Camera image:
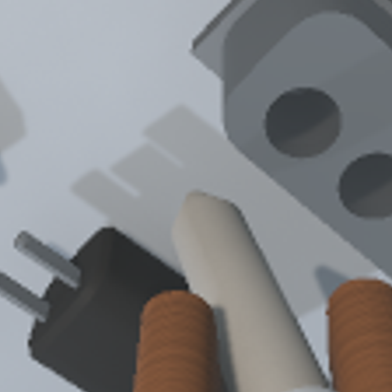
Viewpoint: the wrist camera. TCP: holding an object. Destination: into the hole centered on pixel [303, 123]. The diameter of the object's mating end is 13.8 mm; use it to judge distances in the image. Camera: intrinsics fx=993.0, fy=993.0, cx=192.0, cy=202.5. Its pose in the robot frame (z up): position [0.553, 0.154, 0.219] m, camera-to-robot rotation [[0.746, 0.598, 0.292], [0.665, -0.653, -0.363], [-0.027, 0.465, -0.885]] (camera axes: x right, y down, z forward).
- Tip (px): (194, 198)
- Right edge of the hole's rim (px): (341, 121)
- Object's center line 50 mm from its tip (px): (265, 358)
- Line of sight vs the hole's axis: 24°
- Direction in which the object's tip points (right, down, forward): [-0.21, -0.48, 0.85]
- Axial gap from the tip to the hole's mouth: 2.4 mm
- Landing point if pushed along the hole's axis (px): (194, 192)
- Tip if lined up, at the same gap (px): (304, 128)
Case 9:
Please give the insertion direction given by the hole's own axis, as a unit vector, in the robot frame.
[0.00, 0.00, -1.00]
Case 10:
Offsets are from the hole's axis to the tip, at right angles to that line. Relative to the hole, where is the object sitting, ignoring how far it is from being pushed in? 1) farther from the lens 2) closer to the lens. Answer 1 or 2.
1
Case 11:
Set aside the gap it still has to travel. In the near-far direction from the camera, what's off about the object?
It's too far from the camera.
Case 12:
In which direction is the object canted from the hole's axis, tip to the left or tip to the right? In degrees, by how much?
Left, 14°
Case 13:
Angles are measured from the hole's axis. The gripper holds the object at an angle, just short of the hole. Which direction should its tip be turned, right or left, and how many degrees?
Right, 14 degrees
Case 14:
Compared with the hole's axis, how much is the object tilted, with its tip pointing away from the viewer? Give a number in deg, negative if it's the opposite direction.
-3
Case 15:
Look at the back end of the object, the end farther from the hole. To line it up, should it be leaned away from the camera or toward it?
Toward it
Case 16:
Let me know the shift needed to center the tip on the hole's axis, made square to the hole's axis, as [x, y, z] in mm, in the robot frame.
[5.3, 24.6, 0.0]
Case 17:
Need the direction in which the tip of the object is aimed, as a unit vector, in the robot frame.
[-0.20, -0.13, -0.97]
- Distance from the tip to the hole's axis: 25.2 mm
